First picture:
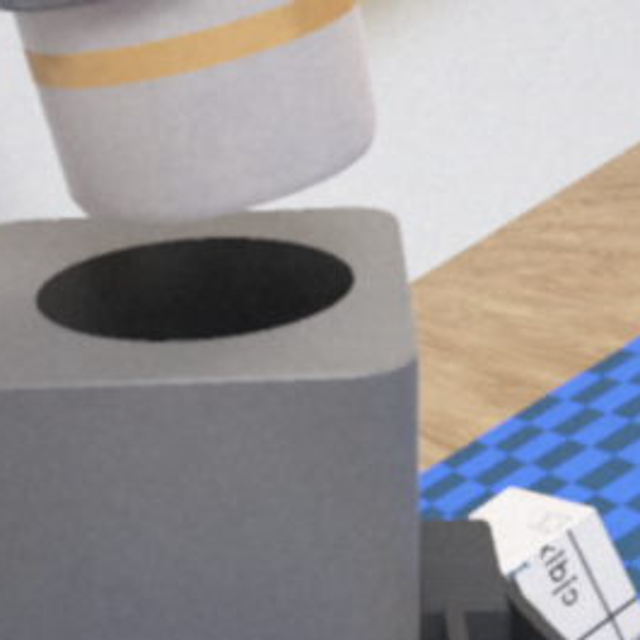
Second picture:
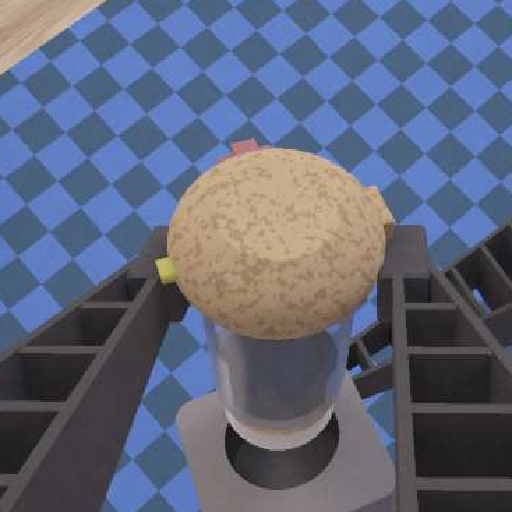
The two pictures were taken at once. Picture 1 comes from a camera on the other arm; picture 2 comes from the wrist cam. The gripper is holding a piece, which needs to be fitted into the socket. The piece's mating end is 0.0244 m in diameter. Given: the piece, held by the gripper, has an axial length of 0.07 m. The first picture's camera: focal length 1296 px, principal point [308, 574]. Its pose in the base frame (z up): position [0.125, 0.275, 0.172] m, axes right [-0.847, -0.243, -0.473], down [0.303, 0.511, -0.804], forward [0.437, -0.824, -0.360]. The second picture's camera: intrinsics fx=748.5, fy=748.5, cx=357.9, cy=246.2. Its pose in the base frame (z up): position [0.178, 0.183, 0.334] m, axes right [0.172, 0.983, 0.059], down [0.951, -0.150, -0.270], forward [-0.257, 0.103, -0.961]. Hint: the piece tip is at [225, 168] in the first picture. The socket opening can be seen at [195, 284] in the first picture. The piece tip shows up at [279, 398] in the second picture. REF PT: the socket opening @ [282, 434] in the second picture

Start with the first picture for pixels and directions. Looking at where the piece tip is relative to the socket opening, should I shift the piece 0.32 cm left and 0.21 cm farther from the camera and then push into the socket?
Not yet. Tilt the piece's back end 9° right, pivoting on its tip. Then make that move, and guide it straight in.
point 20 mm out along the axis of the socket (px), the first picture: [171, 22]
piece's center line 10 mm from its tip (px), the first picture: [193, 33]
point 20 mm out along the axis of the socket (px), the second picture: [272, 388]
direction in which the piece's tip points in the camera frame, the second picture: [-0.08, 0.56, 0.82]
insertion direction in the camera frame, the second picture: [0.02, 0.67, 0.75]
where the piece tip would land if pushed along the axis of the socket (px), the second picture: [284, 419]
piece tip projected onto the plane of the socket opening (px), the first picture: [235, 289]
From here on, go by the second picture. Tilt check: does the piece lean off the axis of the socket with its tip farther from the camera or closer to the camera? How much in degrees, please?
9° farther
